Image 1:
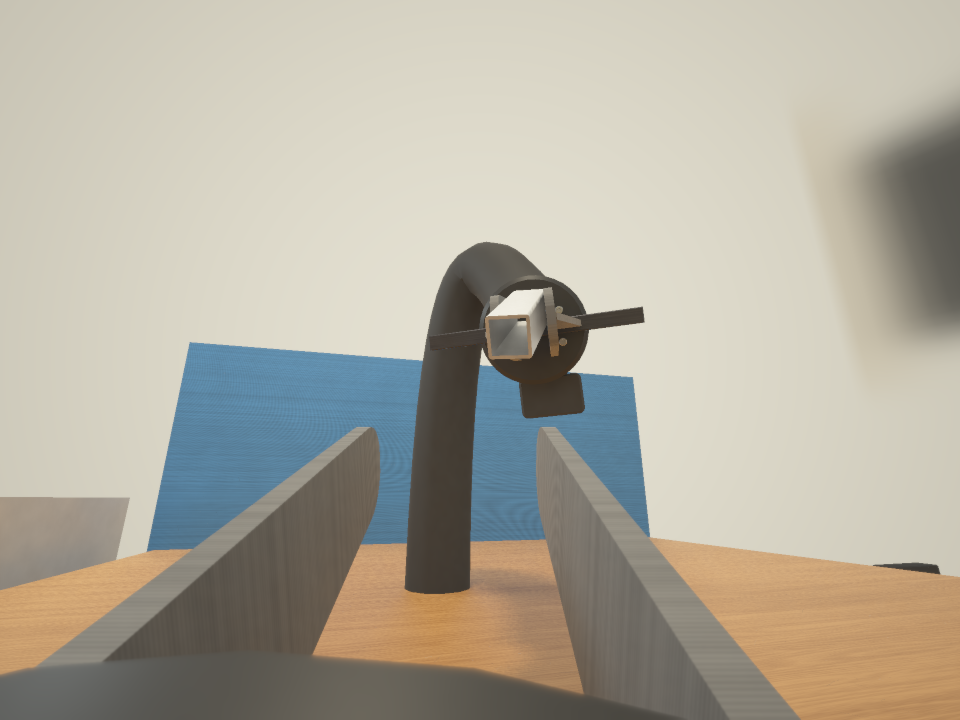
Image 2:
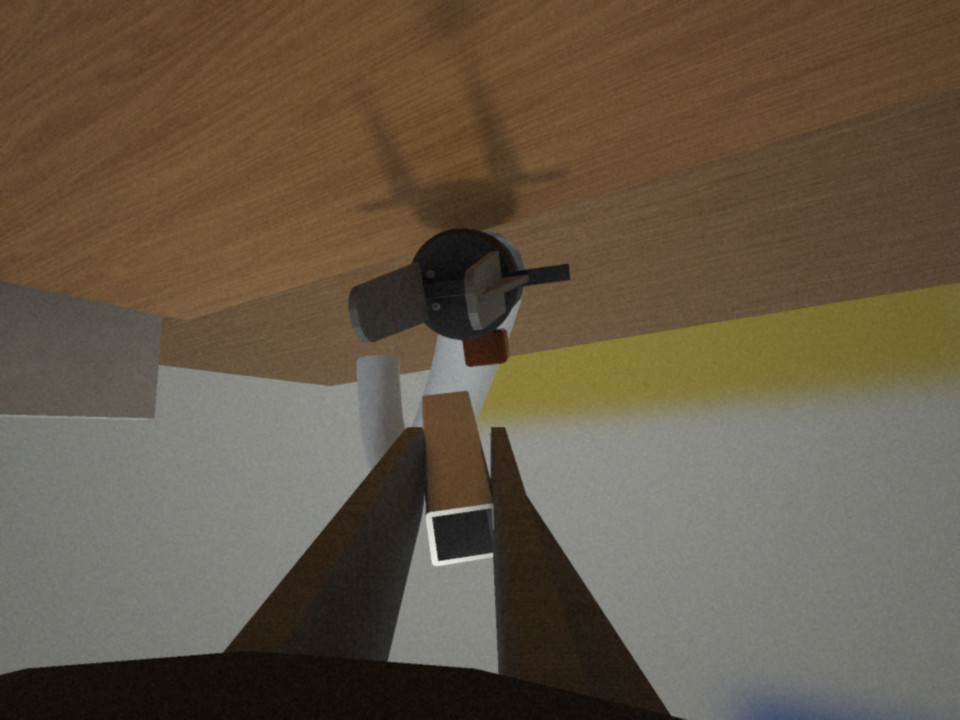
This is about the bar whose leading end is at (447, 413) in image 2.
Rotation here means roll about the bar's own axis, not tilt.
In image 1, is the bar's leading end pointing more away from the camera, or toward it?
Toward
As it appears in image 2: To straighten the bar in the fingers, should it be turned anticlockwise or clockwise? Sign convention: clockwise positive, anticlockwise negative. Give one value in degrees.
4
